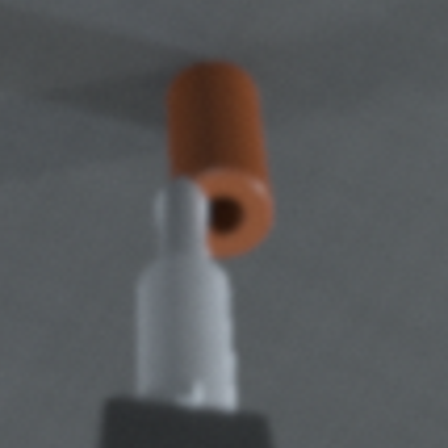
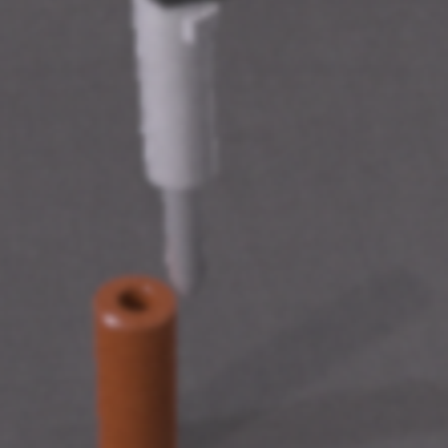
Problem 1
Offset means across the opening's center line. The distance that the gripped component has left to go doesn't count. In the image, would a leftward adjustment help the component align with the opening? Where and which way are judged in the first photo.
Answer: No
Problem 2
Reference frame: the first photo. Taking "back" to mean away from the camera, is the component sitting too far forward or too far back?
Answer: too far forward
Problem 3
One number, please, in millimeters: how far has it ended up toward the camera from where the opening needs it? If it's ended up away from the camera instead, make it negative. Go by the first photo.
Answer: +5.4 mm
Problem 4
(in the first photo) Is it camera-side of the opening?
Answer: Yes.
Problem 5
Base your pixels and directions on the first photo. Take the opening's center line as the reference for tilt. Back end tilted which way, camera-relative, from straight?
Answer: Away from the camera.
